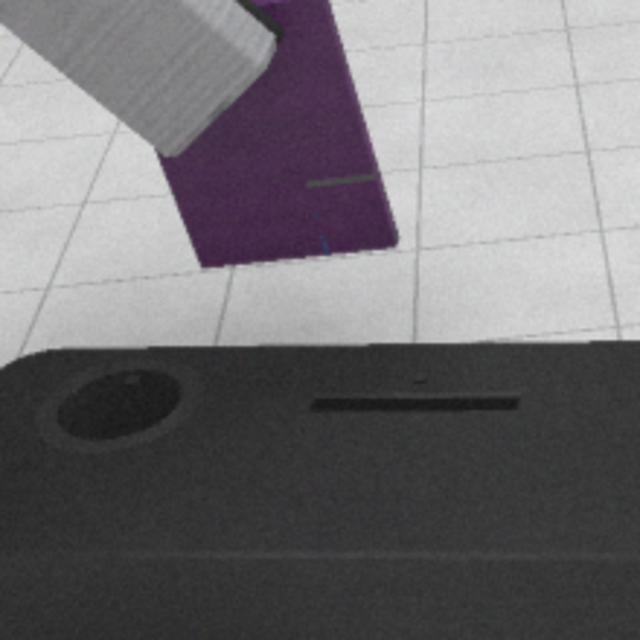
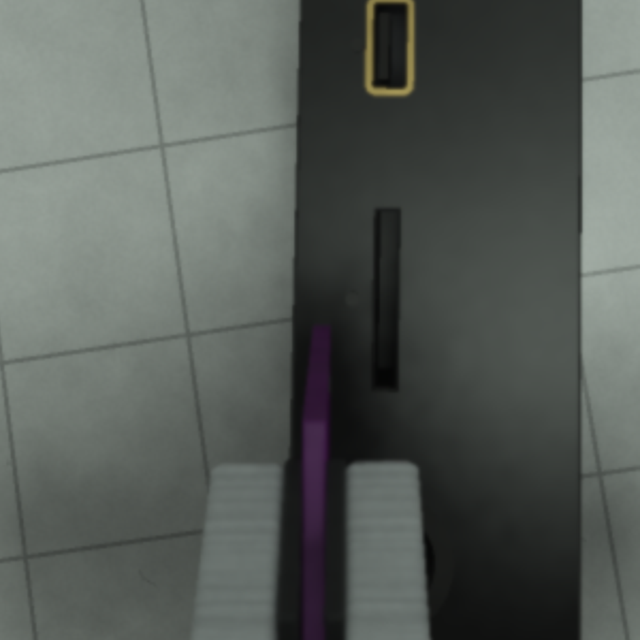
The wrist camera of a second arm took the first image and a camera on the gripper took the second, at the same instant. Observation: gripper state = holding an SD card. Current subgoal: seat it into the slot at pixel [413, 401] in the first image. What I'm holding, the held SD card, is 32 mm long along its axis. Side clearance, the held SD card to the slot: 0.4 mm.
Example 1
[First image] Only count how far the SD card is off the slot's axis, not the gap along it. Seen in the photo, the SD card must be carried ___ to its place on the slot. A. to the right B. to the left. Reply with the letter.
A
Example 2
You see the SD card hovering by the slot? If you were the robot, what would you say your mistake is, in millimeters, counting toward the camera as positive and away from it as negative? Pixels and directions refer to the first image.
-10.8 mm
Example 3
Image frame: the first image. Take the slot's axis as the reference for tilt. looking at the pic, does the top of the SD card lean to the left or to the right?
left
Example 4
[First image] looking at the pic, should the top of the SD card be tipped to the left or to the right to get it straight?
right
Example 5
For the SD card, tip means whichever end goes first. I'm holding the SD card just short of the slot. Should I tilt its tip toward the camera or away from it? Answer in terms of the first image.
Toward the camera.
